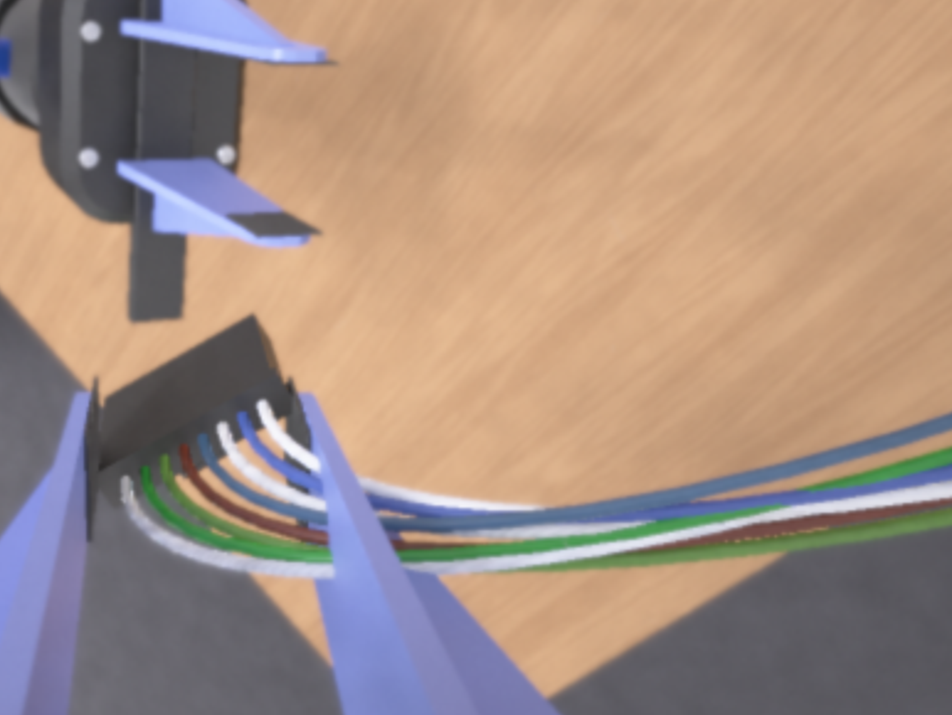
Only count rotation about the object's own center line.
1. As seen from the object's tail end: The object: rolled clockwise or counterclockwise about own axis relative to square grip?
Counterclockwise
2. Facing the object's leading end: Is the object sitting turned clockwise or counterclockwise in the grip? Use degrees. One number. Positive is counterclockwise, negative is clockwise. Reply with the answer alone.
-31.7
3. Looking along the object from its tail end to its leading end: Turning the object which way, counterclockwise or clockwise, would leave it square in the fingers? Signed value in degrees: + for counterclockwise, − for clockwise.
-31.7
